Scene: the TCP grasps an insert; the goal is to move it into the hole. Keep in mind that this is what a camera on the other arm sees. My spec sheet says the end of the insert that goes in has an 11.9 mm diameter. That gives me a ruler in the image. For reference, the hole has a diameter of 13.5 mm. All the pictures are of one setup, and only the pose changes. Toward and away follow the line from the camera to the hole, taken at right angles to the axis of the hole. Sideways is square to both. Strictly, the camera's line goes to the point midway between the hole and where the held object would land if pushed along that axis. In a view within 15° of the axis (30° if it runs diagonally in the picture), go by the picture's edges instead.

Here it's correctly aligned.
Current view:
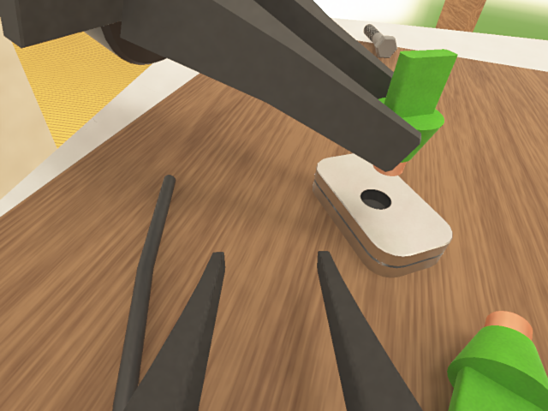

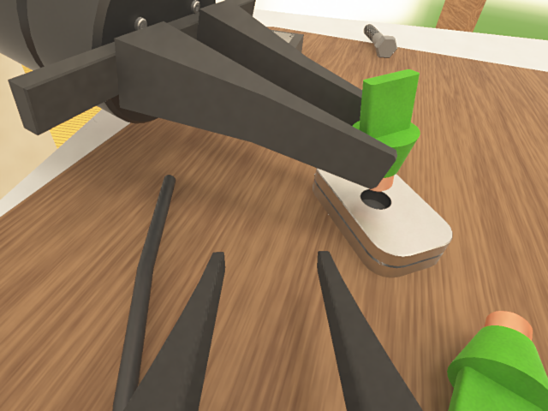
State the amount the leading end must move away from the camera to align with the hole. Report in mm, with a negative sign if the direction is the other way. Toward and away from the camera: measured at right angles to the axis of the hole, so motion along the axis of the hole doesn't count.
0
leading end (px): (377, 183)
